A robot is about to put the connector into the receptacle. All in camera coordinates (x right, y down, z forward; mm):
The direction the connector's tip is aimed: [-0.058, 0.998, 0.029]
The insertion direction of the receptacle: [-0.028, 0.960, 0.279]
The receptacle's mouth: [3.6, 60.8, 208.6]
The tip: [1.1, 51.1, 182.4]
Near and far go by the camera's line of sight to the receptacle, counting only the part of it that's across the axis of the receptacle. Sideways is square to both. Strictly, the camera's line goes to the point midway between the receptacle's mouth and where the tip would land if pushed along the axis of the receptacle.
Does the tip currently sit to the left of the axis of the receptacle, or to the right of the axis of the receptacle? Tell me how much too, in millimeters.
2.3 mm left
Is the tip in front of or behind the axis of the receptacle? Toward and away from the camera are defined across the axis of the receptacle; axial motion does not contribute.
in front
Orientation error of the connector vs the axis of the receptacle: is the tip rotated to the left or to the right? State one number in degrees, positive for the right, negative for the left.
-1
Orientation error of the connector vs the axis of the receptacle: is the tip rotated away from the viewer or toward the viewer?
toward
